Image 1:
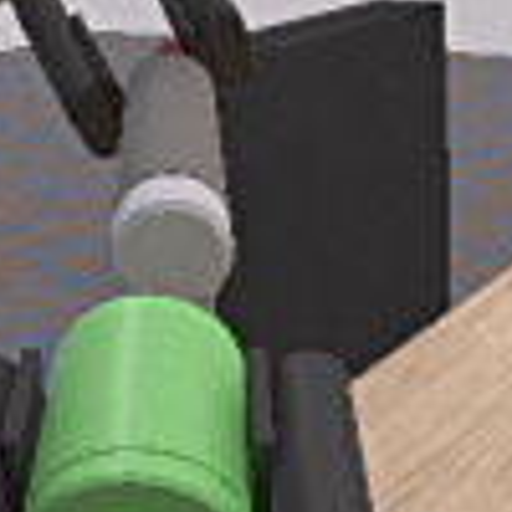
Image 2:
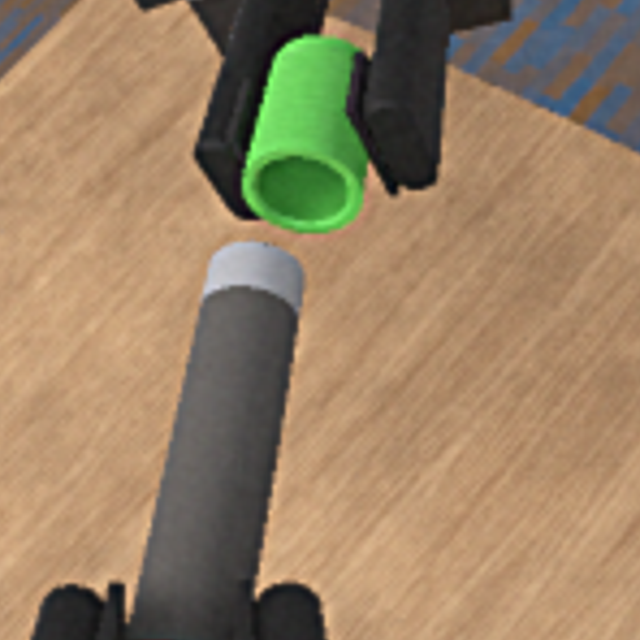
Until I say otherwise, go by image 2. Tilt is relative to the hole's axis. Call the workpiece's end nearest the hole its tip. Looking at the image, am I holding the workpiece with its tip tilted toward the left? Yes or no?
Yes
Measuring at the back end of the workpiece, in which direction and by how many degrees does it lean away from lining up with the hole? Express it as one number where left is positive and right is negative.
-2°
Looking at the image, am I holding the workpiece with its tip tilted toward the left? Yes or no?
Yes
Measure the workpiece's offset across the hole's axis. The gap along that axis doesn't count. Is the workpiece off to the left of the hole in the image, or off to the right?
It's off to the left.
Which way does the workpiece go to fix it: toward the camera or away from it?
Away from the camera, 2.4 mm.
